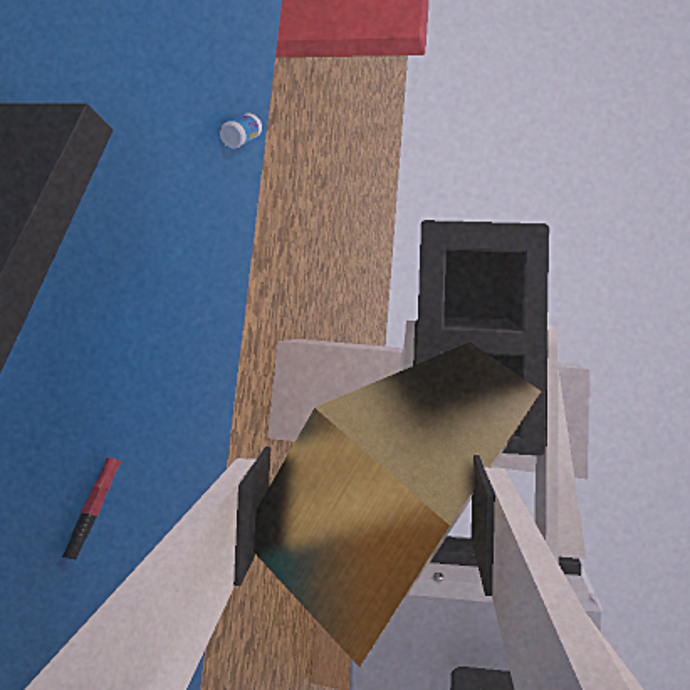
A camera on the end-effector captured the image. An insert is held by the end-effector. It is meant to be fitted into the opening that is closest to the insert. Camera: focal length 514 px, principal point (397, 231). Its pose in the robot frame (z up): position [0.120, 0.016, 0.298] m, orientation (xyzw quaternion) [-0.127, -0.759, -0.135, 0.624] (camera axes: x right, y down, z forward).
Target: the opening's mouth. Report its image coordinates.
(481, 394)
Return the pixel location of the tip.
(483, 399)
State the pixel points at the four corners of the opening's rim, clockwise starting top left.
(442, 352), (522, 356), (520, 437), (440, 432)
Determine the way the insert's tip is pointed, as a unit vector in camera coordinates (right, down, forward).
[0.39, 0.09, 0.92]
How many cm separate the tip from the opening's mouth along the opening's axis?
Hard to tell at this size: roughly 0.7 to 3.4 cm. A closer look would settle it.
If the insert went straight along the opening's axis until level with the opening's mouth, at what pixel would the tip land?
(481, 392)
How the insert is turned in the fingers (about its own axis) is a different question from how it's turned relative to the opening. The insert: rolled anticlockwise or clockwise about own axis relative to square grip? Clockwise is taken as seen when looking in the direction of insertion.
Clockwise
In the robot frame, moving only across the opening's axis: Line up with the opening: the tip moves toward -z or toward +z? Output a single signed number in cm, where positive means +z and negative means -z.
0.0
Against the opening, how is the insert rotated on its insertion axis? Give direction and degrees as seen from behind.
Clockwise 29°
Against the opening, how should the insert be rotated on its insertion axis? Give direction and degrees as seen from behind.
Anticlockwise 29°
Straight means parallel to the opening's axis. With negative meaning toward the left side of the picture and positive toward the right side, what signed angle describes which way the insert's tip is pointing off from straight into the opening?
+17°
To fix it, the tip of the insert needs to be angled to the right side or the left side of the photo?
It needs to be angled to the left side.
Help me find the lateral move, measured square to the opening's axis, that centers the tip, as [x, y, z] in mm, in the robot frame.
[0.3, 0.7, 0.1]
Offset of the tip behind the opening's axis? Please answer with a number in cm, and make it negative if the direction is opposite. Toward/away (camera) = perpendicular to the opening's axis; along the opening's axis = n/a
-0.1
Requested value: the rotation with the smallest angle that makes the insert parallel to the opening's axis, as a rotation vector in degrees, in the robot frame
[-8, -17, 1]
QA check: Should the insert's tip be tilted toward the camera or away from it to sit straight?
The tip should be tilted 8° toward the camera.
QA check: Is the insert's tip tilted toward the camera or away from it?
The tip is tilted 8° away from the camera.
